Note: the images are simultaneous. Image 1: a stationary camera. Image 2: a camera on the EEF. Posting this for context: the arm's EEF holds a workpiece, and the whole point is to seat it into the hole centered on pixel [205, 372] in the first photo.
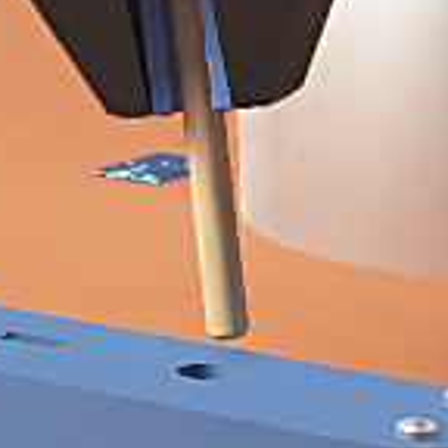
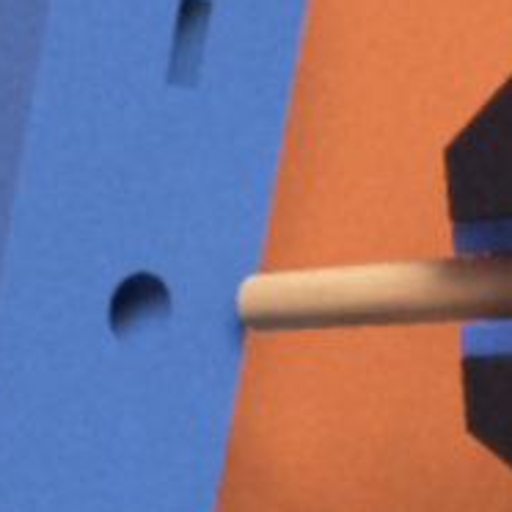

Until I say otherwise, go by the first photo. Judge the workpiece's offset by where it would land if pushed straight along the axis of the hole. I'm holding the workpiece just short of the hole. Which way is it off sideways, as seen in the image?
Right.
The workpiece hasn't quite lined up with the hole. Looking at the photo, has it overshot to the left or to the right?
It has overshot to the right.
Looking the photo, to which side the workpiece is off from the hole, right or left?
Right
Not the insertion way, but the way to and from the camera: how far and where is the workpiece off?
10.0 mm too far from the camera
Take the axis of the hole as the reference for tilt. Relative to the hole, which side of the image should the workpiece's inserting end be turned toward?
Left
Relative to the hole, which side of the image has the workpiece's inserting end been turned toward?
Right
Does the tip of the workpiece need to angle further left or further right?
Further left
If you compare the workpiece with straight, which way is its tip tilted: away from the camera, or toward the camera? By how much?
Toward the camera, 4 degrees
